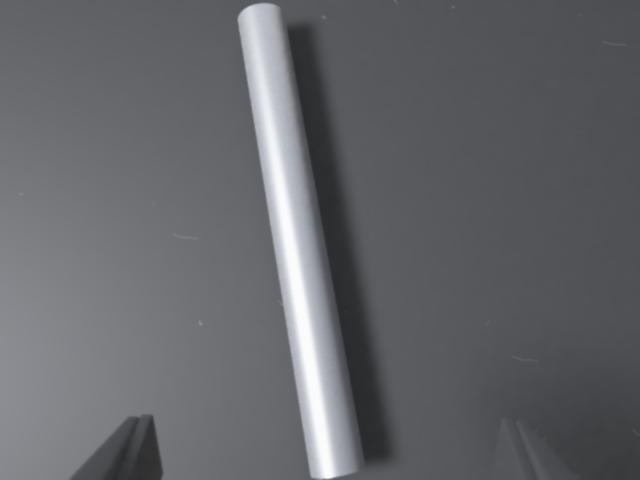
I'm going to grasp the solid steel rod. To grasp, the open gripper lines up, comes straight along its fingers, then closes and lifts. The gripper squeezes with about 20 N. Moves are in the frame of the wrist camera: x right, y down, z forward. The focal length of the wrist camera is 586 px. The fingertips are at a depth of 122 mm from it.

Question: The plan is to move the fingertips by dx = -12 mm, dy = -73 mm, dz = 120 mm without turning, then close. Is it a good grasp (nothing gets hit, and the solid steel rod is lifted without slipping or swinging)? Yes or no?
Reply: No

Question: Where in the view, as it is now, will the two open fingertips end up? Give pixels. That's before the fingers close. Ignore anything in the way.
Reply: (209, 166) and (378, 167)

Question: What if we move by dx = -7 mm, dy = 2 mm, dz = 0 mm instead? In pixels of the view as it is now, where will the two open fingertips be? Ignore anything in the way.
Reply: (126, 452) and (462, 455)

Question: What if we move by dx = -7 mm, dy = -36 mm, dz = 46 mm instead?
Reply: (178, 263) and (422, 264)
